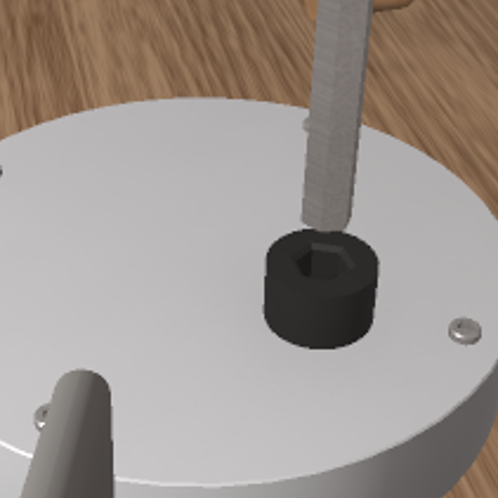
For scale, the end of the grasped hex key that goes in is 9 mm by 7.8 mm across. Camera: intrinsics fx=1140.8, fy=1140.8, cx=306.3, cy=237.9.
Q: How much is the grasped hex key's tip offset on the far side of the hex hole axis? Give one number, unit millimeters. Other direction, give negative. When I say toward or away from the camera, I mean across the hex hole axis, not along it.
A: 0.1
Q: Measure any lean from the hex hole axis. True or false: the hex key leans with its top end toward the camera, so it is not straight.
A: False
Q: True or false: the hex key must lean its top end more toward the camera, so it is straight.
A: True
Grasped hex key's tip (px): (326, 221)
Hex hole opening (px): (322, 261)
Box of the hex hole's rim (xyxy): [296, 245, 348, 276]
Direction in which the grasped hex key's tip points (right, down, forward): [-0.07, 0.86, 0.51]
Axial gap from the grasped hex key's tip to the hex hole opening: 8.3 mm
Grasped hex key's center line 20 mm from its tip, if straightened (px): (333, 119)
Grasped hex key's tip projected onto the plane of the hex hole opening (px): (322, 260)
